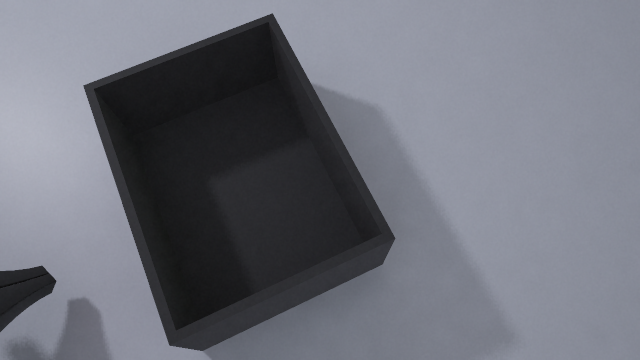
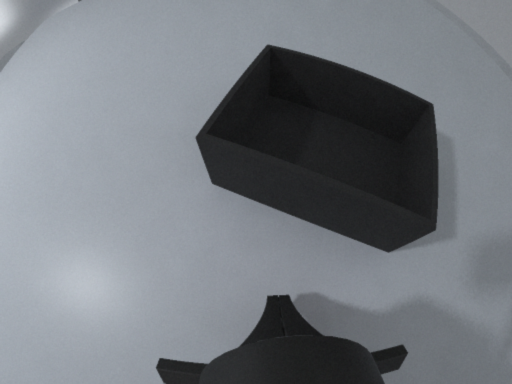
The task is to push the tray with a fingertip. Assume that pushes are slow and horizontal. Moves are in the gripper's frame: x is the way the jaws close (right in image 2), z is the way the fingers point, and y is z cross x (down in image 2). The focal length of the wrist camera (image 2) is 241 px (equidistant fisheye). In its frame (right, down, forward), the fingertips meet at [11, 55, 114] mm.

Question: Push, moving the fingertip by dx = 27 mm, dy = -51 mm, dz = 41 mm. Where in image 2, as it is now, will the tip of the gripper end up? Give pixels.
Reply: [317, 185]

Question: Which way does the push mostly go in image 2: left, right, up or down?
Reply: up

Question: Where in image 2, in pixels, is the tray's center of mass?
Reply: [328, 144]

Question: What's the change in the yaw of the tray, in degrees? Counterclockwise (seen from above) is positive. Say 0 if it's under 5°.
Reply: 0
